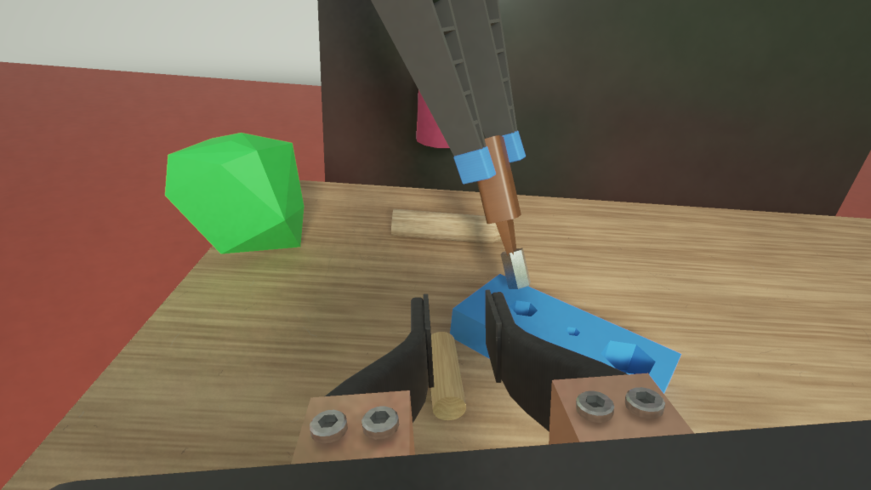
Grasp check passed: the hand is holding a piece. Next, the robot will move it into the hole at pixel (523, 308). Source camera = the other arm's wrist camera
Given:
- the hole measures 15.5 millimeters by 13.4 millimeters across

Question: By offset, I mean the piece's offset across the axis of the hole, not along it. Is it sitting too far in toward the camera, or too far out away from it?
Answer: Too far out away from it
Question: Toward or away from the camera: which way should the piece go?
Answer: Toward the camera
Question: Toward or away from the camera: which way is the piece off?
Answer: Away from the camera
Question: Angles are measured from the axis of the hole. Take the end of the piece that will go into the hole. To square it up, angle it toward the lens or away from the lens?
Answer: Away from the lens
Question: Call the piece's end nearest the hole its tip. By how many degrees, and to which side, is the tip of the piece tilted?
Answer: 23° to the right
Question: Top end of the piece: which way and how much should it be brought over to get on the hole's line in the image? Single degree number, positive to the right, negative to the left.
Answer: 23°
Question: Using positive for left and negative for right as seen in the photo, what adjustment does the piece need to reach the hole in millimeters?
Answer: -4.5 mm
